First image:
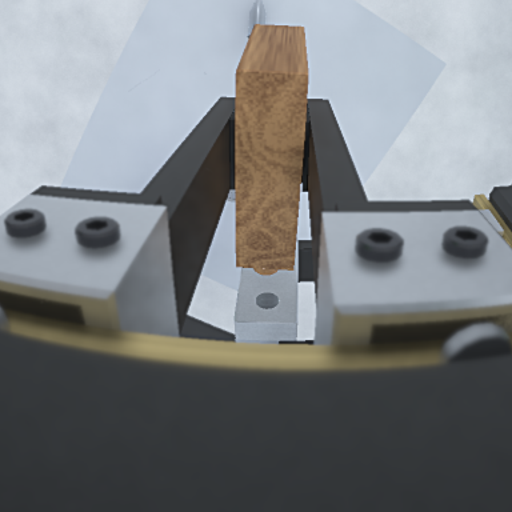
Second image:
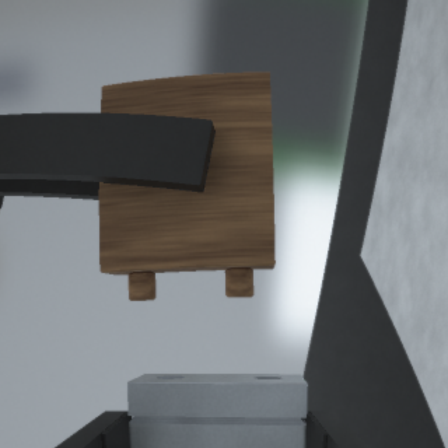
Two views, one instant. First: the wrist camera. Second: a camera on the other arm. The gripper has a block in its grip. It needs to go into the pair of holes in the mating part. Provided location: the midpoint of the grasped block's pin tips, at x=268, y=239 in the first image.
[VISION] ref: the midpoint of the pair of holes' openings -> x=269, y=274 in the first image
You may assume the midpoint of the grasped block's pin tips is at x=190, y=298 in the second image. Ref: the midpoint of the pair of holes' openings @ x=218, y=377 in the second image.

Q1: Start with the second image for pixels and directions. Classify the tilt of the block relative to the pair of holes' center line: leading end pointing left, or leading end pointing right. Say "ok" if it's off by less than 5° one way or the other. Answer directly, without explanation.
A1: ok

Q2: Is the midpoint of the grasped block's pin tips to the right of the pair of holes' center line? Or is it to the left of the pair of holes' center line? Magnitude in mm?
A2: 7.3 mm left

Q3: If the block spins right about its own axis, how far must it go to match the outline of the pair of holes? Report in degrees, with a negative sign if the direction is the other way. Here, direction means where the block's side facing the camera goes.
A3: 0

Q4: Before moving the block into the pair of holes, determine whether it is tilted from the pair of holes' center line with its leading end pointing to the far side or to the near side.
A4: far side
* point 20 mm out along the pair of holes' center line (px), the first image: x=269, y=227
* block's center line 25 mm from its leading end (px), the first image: x=271, y=168
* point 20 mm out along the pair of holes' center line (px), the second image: x=218, y=301
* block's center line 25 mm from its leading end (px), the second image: x=188, y=204
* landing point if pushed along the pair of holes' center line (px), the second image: x=191, y=377
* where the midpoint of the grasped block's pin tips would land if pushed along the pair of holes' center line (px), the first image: x=268, y=289

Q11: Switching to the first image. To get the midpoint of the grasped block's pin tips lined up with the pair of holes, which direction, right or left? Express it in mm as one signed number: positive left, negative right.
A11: -0.2

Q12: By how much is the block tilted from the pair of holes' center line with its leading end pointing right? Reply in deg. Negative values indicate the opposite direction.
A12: -2

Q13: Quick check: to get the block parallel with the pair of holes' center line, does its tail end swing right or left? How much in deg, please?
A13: 2° left
